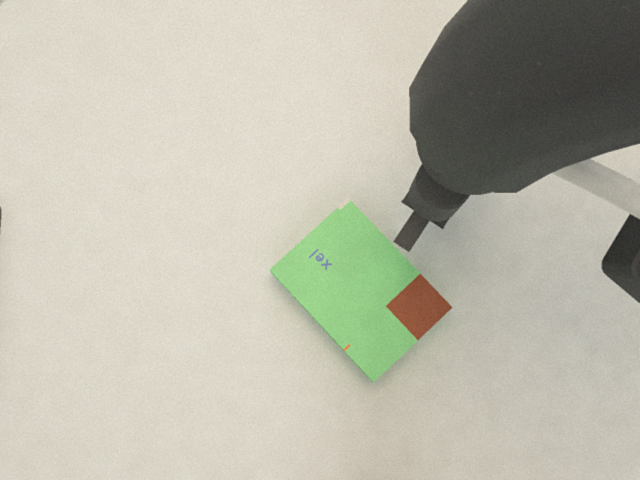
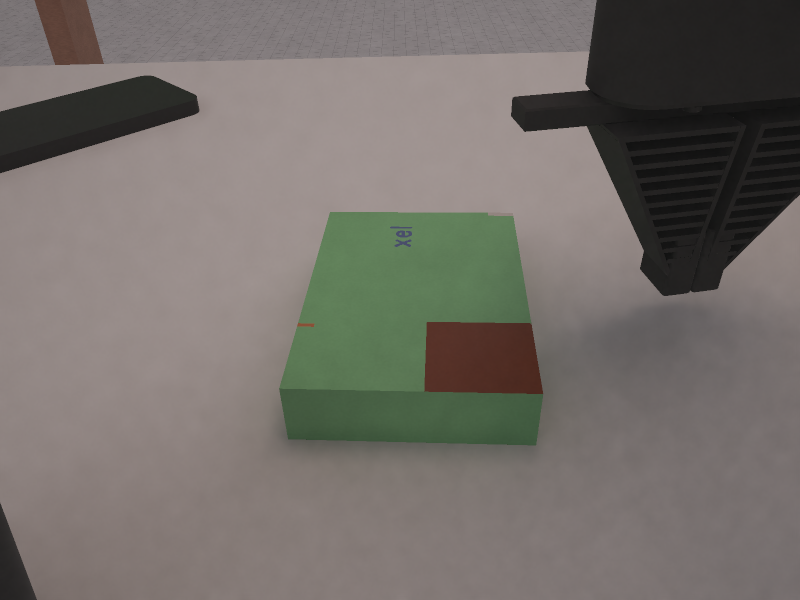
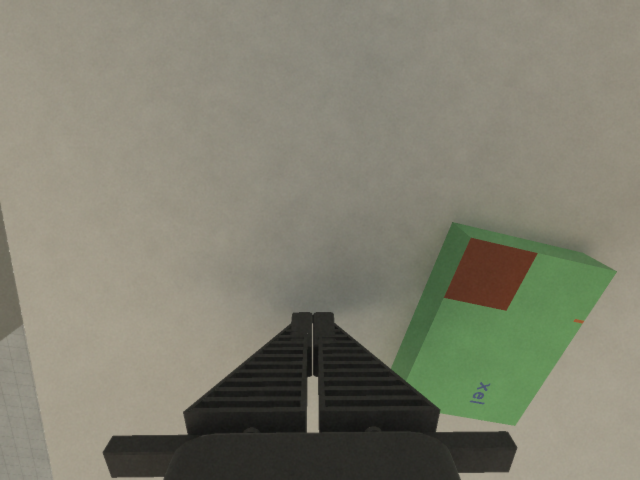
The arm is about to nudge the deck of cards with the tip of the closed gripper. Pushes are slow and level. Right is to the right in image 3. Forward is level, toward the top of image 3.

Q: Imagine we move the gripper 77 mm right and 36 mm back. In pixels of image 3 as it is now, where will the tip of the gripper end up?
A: [463, 383]

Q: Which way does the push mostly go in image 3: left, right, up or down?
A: right

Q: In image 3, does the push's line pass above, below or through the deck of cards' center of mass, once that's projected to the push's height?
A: Below it

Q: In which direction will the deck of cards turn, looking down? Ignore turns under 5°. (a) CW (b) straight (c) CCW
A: c
